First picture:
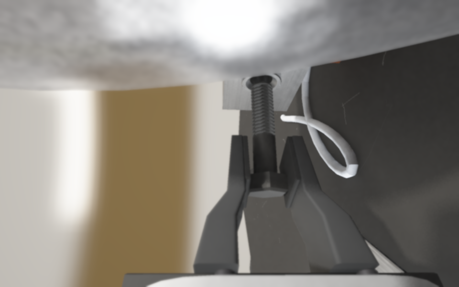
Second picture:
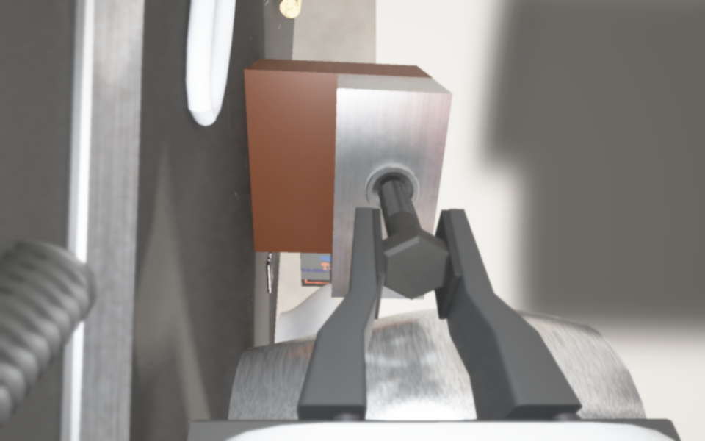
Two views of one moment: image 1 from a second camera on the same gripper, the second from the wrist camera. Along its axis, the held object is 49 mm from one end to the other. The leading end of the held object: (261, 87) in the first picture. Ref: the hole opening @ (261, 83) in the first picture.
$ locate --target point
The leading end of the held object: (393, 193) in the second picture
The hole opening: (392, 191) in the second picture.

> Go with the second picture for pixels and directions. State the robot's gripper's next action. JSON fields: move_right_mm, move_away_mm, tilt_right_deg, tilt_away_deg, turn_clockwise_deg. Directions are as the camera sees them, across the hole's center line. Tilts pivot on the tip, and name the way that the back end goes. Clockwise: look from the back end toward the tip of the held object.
{"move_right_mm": 0.0, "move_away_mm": 0.1, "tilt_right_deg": 0, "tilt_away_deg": 0, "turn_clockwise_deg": 0}
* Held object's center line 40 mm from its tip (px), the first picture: (265, 172)
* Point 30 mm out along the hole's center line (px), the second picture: (404, 232)
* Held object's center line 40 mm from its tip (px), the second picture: (410, 253)
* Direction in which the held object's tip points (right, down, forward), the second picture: [-0.03, -0.43, 0.90]
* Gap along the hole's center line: 1.8 mm
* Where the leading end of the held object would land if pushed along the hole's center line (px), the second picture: (392, 191)
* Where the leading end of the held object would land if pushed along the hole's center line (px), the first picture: (261, 83)
